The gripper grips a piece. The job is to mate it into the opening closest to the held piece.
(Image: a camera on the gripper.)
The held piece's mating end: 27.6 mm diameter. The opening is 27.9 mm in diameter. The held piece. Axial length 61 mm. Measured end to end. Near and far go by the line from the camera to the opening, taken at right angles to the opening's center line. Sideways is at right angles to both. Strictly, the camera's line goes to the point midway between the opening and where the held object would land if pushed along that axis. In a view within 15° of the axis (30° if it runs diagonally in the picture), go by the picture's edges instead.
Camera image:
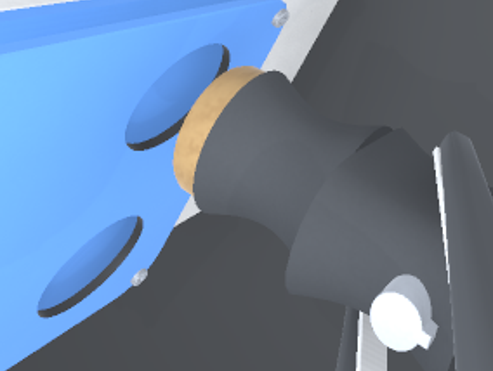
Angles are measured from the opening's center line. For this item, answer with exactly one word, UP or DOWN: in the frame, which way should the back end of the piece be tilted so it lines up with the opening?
DOWN
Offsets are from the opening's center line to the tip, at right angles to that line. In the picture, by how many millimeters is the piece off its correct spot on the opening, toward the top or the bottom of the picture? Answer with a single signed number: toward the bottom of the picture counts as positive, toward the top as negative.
-1.2 mm
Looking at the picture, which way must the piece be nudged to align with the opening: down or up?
Down
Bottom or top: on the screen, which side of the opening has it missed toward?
top
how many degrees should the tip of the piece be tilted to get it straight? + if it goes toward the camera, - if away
+9°
